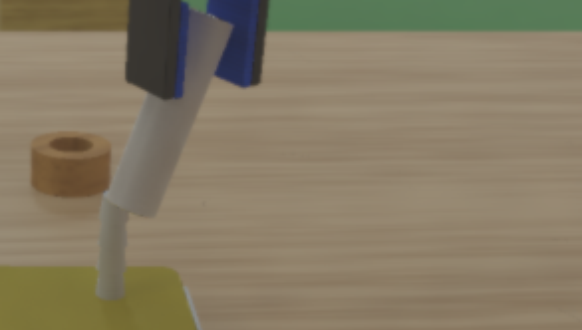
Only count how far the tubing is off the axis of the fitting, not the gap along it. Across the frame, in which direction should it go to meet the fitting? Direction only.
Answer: left

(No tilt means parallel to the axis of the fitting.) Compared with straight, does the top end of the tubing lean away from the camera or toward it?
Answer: away

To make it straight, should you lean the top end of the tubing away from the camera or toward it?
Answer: toward

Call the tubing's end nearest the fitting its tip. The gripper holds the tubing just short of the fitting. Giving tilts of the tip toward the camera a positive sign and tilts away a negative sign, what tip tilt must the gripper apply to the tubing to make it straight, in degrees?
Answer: -10°

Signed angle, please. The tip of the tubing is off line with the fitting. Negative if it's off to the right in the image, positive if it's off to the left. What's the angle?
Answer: 18°

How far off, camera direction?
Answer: 14.9 mm too close to the camera.

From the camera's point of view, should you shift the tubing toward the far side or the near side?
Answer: The far side

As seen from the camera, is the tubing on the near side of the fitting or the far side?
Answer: near
